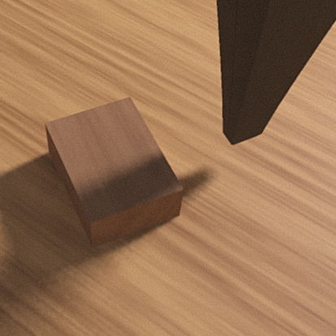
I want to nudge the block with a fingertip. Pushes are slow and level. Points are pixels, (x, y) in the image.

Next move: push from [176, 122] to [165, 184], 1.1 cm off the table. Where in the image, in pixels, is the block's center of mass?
[111, 169]

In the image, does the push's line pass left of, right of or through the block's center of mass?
Right of it

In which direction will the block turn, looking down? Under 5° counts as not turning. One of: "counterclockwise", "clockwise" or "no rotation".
clockwise
